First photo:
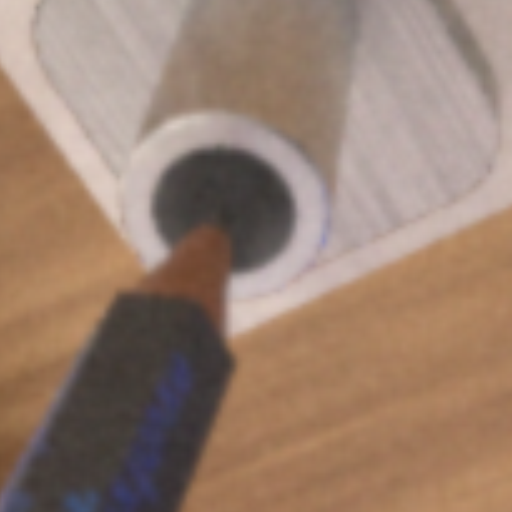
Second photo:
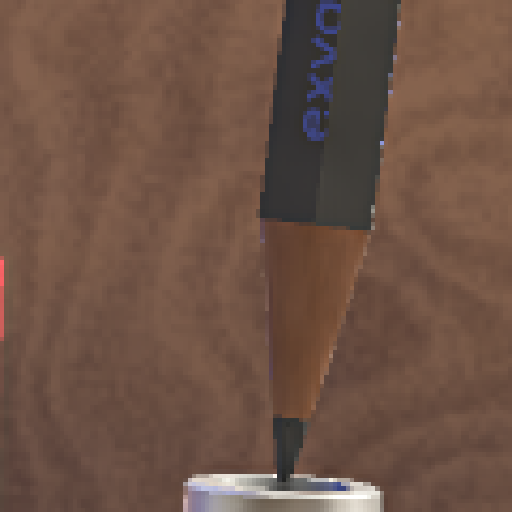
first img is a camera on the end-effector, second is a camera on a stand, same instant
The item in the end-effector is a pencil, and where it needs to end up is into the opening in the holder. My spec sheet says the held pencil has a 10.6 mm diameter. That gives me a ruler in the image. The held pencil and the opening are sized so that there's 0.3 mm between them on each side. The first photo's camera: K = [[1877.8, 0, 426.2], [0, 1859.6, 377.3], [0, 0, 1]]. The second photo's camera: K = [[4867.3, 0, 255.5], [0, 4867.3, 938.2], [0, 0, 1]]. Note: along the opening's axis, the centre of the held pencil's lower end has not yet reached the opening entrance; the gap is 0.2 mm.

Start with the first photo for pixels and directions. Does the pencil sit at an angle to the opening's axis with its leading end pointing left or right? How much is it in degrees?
right, 5 degrees
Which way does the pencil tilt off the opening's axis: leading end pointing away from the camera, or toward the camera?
toward
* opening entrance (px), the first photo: [224, 212]
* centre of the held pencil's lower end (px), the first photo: [223, 213]
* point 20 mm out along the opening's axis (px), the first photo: [189, 344]
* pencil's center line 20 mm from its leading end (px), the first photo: [162, 346]
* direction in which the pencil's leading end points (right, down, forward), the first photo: [0.11, -0.52, 0.85]
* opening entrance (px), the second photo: [283, 483]
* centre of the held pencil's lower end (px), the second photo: [283, 481]
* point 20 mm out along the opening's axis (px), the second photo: [296, 237]
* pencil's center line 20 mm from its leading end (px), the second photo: [314, 236]
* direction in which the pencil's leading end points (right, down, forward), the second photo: [-0.12, 0.98, 0.14]
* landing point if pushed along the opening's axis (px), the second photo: [283, 483]
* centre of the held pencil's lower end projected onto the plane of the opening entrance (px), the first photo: [224, 212]
